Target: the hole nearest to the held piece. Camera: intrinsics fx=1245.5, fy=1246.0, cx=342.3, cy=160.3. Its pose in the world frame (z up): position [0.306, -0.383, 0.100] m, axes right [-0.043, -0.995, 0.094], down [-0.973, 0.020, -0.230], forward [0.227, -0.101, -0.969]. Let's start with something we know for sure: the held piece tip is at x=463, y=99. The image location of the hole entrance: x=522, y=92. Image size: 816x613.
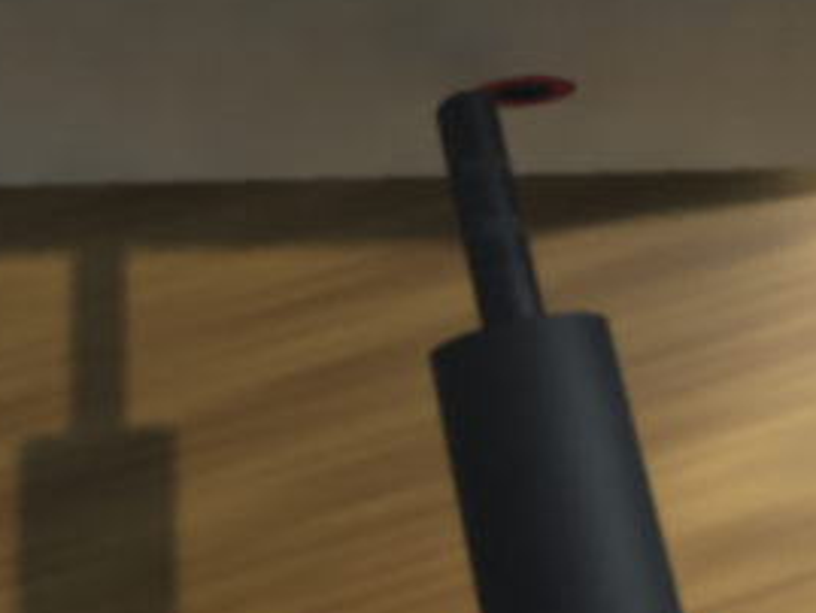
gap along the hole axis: 1.4 mm
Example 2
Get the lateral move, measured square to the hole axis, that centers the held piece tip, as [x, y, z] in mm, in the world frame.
[0.0, -4.4, -3.5]
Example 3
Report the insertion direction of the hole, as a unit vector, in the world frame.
[1.00, 0.00, 0.00]
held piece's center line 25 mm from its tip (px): x=567, y=556
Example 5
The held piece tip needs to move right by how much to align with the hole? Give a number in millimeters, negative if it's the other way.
3.4
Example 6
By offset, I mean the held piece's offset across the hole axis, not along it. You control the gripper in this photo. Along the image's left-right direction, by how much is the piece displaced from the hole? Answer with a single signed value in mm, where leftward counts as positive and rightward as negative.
+3.4 mm
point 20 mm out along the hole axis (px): x=549, y=434
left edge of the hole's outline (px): x=489, y=94
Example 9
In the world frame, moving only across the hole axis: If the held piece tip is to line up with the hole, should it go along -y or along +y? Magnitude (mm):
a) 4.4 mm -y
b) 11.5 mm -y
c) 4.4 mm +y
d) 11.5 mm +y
a
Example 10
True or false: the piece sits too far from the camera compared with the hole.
False
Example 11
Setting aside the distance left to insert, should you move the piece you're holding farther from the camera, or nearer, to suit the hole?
Farther
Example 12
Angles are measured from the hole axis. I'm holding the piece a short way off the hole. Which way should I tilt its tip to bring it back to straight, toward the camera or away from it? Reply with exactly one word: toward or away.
toward
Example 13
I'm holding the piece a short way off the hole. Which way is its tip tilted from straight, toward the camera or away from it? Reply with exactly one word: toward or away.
away
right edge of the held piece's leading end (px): x=484, y=95
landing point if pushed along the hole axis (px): x=461, y=75
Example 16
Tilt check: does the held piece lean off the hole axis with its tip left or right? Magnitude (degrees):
left, 8°
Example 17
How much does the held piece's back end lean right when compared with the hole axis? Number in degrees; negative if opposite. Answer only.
8
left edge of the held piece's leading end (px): x=442, y=104
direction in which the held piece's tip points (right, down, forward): [-0.17, -0.91, 0.37]
